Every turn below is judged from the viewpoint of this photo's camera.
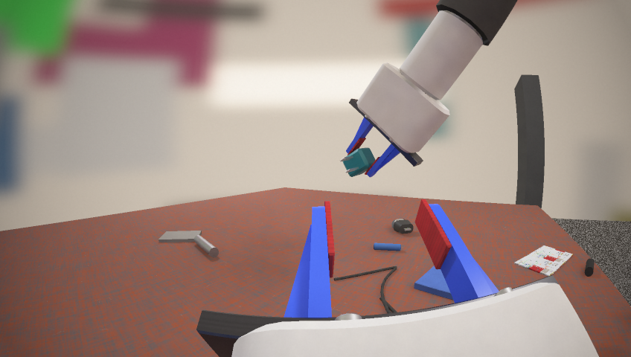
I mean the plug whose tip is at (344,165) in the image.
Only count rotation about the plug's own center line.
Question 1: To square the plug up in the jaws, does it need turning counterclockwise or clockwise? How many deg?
18° counterclockwise
